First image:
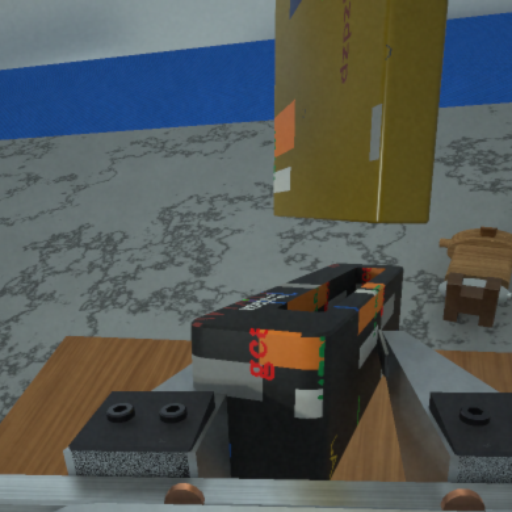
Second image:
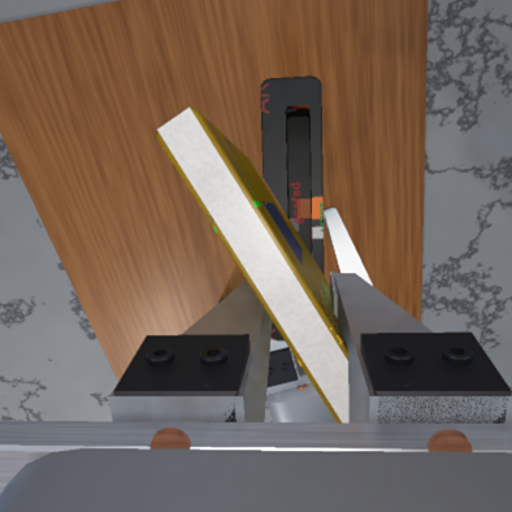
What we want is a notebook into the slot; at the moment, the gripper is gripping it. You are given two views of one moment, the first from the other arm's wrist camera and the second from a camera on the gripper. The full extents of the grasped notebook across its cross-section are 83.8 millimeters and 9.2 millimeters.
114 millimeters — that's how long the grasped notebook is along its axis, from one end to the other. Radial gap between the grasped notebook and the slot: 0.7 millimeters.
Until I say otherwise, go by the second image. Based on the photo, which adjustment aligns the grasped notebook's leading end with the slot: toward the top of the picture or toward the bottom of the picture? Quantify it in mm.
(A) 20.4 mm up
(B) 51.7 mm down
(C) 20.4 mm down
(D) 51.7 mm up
A

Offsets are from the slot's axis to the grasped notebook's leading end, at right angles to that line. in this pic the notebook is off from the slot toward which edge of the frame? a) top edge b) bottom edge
b

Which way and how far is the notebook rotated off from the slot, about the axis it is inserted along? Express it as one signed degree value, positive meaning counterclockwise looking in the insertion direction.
+30°

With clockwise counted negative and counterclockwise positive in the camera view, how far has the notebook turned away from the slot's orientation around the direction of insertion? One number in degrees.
+30°

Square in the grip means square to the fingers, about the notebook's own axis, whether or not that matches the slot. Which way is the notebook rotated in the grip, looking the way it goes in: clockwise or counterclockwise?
counterclockwise

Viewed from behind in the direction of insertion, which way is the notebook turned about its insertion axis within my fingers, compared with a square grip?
Anticlockwise

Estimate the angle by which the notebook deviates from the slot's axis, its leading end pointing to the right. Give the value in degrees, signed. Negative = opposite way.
0
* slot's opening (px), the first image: (345,283)
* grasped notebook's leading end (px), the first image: (325,218)
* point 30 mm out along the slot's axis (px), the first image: (350,167)
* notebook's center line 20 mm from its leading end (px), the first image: (329,123)
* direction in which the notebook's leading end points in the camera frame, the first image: [-0.01, 0.96, 0.27]
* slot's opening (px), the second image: (299,205)
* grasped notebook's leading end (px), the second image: (298,255)
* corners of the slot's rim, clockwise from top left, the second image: (285,106), (310,104), (313,300), (289,301)
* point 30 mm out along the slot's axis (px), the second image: (299,205)
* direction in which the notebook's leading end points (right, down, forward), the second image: [0.08, -0.14, 0.99]
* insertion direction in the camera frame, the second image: [0.08, -0.14, 0.99]
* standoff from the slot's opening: 17.4 mm
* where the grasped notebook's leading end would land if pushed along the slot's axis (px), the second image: (298,251)
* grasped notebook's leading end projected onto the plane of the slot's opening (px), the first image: (323,294)

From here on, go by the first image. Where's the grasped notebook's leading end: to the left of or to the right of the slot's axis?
left

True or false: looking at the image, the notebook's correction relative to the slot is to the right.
True
